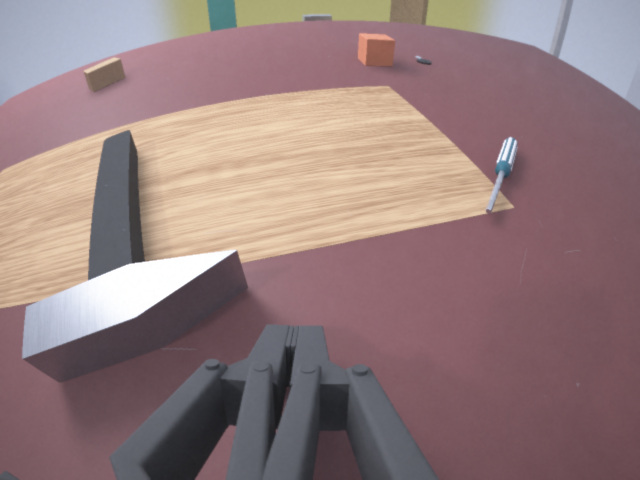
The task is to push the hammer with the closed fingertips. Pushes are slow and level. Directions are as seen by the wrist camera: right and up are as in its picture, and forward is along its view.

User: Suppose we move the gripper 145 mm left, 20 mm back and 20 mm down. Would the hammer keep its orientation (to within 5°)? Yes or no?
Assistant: No

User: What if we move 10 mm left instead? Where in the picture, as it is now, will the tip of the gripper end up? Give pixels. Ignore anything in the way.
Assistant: (270, 344)
